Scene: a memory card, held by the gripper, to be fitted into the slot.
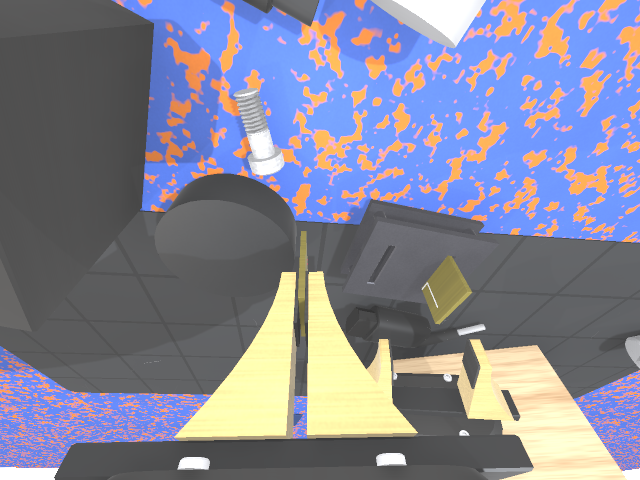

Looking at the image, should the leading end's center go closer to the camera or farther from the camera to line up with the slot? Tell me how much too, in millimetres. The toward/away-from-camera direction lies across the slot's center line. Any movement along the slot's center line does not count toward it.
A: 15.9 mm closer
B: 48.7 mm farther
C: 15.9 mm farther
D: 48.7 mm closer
C
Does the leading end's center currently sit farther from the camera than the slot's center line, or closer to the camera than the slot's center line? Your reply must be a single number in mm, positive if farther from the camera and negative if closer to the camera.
-15.9
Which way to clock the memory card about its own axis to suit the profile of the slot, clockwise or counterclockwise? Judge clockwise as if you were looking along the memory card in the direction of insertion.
Clockwise
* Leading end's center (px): (304,252)
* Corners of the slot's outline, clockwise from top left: (389,246), (395,247), (373,283), (368,282)
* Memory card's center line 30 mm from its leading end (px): (303,313)
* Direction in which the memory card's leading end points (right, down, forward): [-0.02, -0.67, 0.74]
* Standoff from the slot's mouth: 1.3 mm
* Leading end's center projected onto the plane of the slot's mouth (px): (304,250)
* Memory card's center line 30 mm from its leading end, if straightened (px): (303,313)
